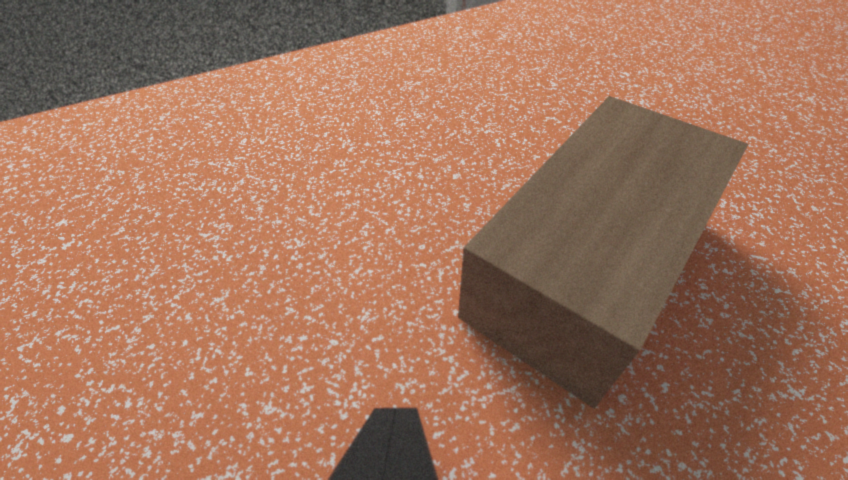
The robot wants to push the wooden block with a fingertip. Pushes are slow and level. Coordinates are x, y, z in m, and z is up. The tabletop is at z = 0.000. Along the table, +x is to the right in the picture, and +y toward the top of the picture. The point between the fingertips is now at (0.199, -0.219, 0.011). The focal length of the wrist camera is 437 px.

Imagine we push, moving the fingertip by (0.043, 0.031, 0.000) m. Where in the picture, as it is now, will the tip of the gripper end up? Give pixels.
(532, 321)

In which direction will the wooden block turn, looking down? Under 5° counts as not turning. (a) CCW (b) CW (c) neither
c
